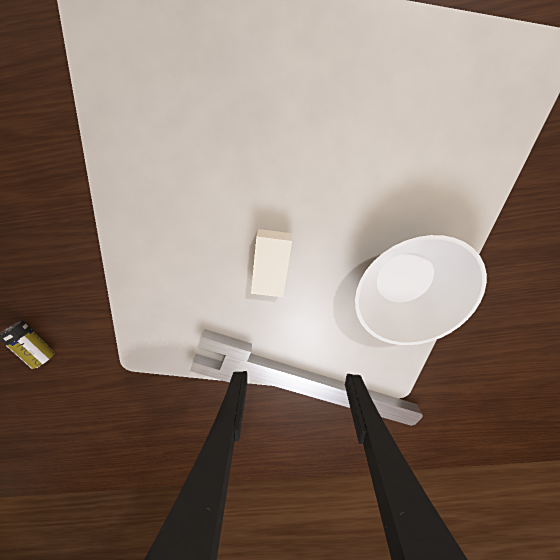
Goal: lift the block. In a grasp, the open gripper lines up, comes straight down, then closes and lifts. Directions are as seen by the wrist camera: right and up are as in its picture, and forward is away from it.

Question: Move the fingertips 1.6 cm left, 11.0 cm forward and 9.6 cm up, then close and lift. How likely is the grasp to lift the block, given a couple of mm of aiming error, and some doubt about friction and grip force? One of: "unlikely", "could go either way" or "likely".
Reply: unlikely

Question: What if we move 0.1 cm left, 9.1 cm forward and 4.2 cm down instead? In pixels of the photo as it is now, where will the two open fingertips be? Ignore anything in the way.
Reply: (259, 390) and (319, 392)

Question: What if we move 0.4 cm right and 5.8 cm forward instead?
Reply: (262, 349) and (332, 350)

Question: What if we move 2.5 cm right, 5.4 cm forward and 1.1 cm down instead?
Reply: (291, 365) and (363, 367)

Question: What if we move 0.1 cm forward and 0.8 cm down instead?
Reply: (247, 390) and (344, 393)

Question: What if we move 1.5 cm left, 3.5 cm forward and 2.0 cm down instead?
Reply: (230, 389) and (309, 390)

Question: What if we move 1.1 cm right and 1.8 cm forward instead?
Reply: (270, 365) and (356, 367)

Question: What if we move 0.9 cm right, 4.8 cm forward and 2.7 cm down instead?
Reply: (269, 392) and (342, 394)

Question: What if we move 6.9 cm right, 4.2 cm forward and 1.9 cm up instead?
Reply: (359, 326) and (435, 328)
